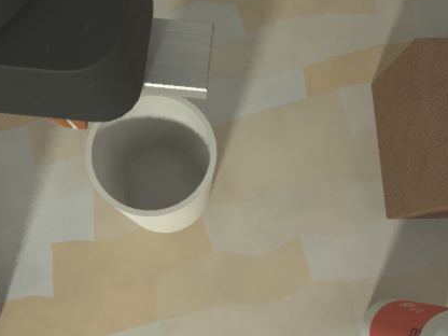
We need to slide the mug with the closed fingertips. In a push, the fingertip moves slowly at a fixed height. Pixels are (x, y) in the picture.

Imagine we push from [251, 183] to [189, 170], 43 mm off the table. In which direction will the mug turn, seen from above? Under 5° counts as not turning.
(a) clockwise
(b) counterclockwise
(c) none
c
